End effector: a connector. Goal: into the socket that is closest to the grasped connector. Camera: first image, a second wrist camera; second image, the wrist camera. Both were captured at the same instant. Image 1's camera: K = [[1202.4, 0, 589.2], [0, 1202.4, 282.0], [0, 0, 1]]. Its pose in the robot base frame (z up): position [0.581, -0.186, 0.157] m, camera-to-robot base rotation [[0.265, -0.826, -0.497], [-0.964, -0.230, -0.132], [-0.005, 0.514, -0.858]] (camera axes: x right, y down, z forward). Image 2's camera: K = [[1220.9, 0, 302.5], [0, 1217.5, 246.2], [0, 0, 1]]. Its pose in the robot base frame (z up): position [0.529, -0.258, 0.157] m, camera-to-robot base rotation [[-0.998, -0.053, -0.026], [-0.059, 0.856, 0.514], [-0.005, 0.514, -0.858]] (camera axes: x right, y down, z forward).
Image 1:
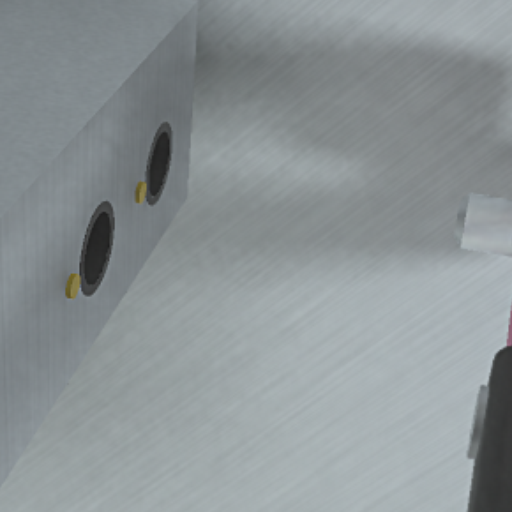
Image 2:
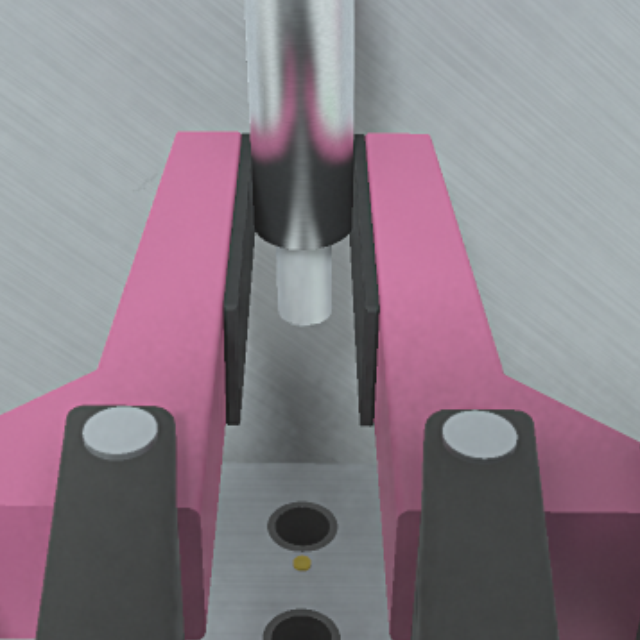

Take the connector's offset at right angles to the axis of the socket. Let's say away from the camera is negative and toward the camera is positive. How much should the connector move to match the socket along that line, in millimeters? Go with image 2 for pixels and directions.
+1 mm
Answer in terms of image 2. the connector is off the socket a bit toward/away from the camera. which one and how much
away, 1 mm
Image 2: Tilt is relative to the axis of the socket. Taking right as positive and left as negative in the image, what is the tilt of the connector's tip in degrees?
2°
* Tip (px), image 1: (457, 218)
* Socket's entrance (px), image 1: (158, 163)
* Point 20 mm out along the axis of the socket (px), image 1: (370, 205)
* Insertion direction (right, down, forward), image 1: [-0.98, -0.19, -0.11]
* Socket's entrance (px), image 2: (302, 526)
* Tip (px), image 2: (305, 316)
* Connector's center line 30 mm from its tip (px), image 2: (300, 41)
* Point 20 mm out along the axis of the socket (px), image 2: (304, 386)
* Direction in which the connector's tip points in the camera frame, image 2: [0.02, 0.85, 0.52]
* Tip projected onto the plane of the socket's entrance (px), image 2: (302, 521)
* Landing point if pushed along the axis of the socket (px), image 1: (161, 160)
